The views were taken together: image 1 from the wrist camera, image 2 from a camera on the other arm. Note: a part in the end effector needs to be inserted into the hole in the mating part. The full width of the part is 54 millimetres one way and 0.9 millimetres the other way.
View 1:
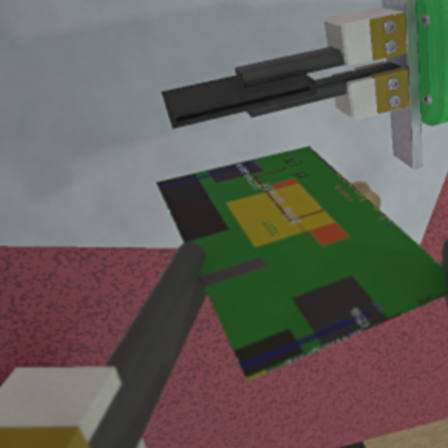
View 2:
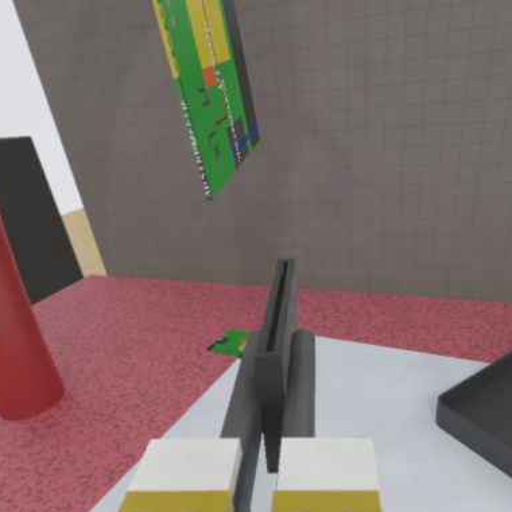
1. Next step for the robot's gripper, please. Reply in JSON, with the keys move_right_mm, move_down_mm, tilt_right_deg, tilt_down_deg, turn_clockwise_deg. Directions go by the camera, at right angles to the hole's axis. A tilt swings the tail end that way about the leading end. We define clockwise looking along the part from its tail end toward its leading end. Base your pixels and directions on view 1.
{"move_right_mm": 11.2, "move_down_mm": -11.1, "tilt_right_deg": -7, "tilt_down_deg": -5, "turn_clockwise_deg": -5}
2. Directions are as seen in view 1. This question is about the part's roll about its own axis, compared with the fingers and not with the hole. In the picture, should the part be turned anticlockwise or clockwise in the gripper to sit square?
anticlockwise
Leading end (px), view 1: (237, 163)
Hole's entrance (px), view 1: (246, 104)
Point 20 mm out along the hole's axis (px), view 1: (258, 118)
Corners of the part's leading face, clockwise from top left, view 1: (160, 180), (305, 146), (305, 148), (161, 183)
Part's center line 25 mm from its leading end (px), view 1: (264, 197)
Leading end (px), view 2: (239, 165)
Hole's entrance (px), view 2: (279, 295)
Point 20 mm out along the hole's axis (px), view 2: (274, 225)
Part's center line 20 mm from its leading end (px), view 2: (220, 78)
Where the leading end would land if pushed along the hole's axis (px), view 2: (251, 278)
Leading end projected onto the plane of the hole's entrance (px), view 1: (221, 134)
